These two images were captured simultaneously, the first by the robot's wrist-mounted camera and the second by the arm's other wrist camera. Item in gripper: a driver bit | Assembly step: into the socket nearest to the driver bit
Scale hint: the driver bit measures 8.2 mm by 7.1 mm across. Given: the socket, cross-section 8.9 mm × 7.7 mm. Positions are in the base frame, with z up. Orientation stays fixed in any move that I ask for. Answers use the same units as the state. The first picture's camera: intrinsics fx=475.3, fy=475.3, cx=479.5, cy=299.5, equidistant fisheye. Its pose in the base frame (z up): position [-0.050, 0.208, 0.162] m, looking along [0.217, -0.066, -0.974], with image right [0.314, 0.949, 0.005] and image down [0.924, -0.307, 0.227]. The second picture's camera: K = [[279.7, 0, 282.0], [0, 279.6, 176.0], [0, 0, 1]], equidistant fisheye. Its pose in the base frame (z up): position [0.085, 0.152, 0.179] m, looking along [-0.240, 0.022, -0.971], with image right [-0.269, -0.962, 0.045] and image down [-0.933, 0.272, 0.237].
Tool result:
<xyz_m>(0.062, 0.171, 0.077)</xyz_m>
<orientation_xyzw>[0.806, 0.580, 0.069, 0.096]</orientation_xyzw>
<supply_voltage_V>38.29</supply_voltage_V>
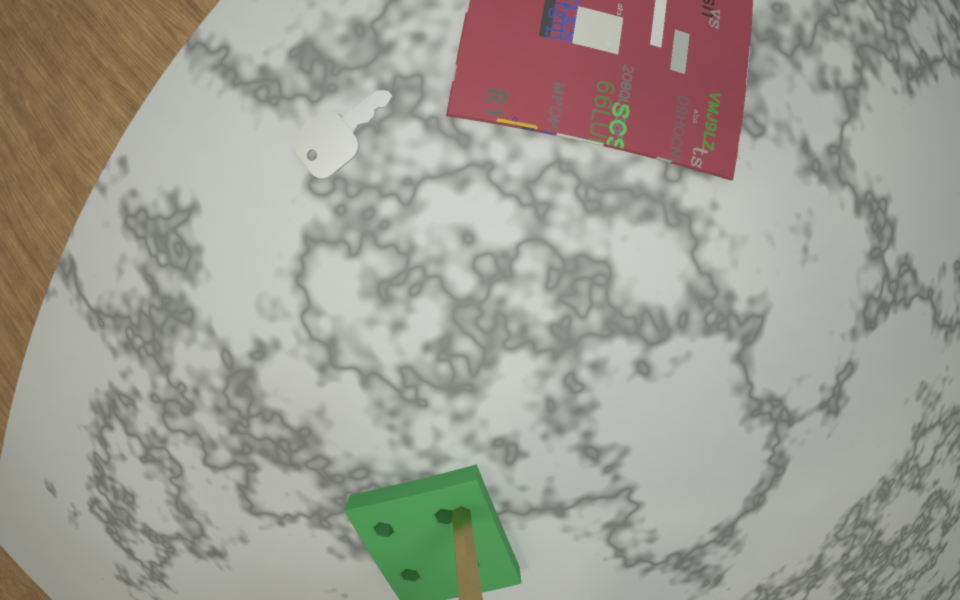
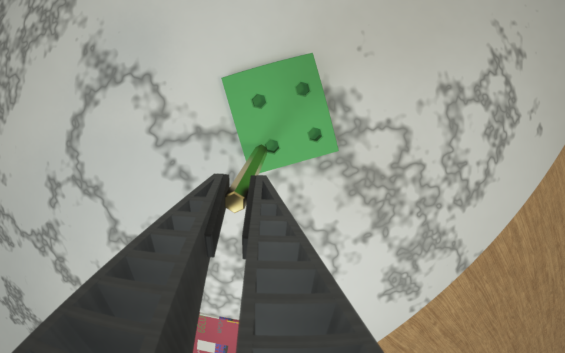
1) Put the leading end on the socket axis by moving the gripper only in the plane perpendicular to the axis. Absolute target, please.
(0.063, 0.164, 0.077)
